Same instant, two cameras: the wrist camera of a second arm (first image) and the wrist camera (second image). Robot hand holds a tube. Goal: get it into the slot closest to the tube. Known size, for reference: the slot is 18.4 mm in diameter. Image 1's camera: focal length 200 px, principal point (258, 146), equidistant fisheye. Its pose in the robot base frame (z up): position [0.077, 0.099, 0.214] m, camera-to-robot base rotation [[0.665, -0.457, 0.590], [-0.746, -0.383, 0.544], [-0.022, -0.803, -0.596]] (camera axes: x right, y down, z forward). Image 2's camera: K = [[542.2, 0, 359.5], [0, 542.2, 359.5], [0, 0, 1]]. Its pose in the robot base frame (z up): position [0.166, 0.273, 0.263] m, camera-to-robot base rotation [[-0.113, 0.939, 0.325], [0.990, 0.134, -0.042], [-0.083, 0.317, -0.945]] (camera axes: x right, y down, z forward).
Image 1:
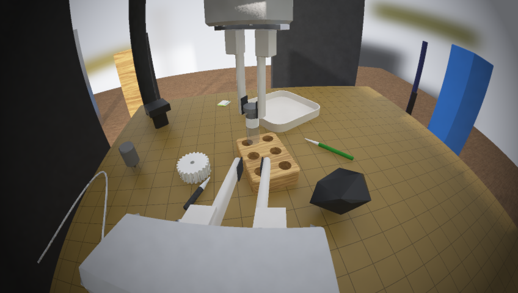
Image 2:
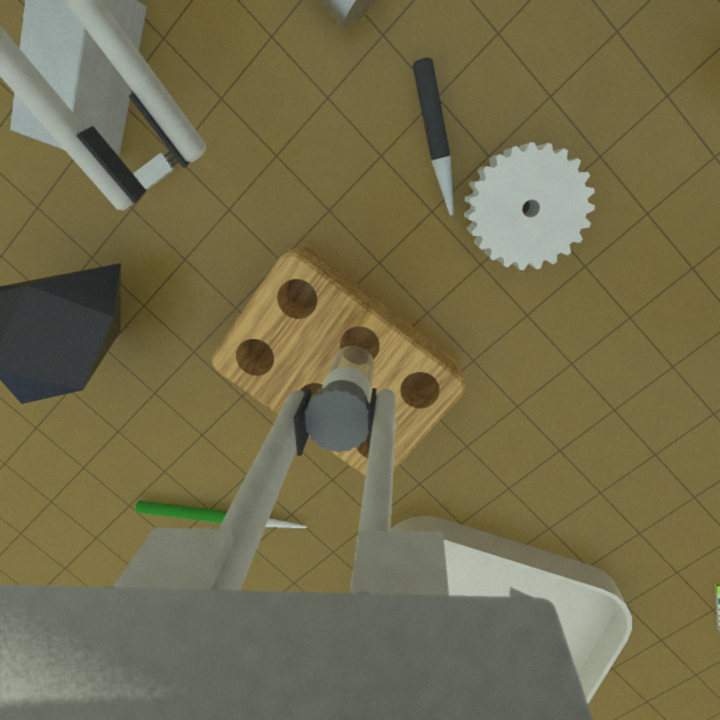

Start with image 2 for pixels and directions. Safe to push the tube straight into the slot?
Not yet. Shift the tube 0.8 mm toward the camera. Then slide it straight in.
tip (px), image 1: (253, 141)
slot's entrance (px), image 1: (253, 155)
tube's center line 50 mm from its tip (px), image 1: (251, 109)
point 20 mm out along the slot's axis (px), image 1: (252, 144)
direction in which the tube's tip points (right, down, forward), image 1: [0.02, 0.80, 0.60]
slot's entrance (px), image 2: (359, 345)
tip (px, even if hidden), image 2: (354, 365)
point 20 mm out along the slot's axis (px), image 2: (355, 359)
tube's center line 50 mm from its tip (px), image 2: (339, 414)
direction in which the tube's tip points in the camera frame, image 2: [0.08, -0.32, 0.94]
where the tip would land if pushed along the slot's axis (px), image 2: (359, 347)
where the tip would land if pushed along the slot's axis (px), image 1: (253, 155)
